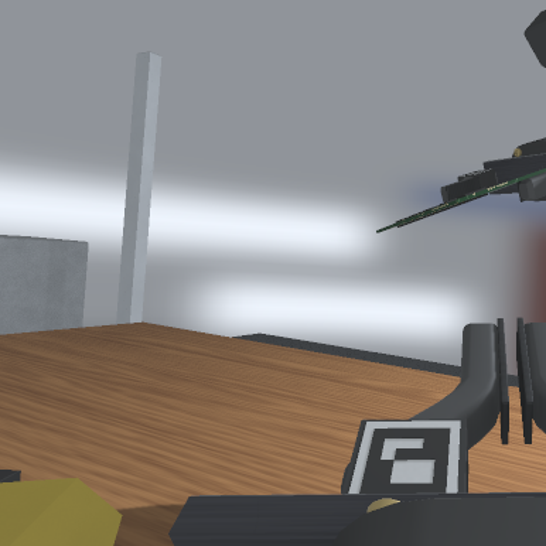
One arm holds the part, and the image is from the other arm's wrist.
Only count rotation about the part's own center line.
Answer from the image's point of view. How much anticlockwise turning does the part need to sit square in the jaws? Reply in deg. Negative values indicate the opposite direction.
-11

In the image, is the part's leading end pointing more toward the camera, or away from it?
toward

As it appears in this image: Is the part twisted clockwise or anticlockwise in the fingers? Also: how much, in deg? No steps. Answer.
11° anticlockwise
